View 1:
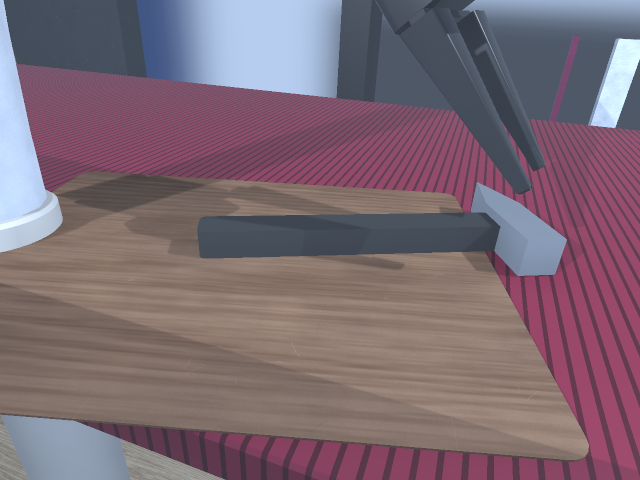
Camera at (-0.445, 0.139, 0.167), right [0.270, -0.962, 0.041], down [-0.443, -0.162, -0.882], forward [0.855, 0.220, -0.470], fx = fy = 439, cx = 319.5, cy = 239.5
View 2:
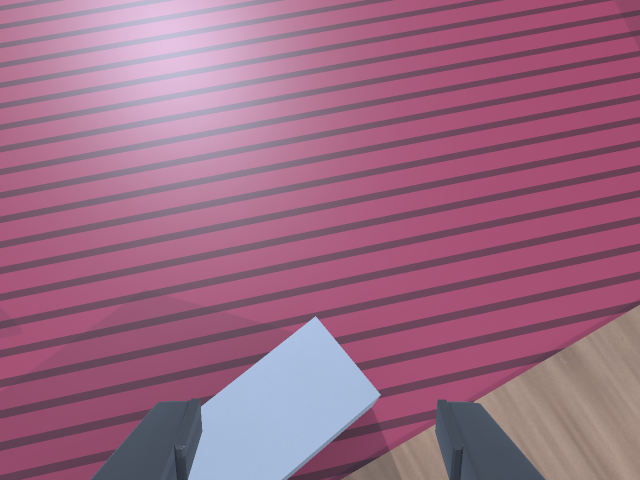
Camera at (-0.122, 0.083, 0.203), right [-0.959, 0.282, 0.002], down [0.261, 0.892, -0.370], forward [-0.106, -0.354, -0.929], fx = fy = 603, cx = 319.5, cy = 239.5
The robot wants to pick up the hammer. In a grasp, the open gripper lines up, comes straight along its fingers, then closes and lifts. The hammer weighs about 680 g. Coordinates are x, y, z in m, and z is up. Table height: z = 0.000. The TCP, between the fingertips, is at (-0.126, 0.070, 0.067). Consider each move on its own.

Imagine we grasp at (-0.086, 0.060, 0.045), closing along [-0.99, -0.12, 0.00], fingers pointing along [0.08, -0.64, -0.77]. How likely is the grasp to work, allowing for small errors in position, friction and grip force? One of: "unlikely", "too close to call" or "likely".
unlikely

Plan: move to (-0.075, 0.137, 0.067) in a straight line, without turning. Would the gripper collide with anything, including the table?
No

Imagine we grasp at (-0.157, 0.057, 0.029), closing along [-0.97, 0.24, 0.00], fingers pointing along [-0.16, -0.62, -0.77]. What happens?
A finger hits the hammer on the way in.

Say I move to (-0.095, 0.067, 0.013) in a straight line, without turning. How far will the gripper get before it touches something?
About 0.043 m

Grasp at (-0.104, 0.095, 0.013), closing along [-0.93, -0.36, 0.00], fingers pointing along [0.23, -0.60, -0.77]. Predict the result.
It's held firmly, and lifts cleanly.
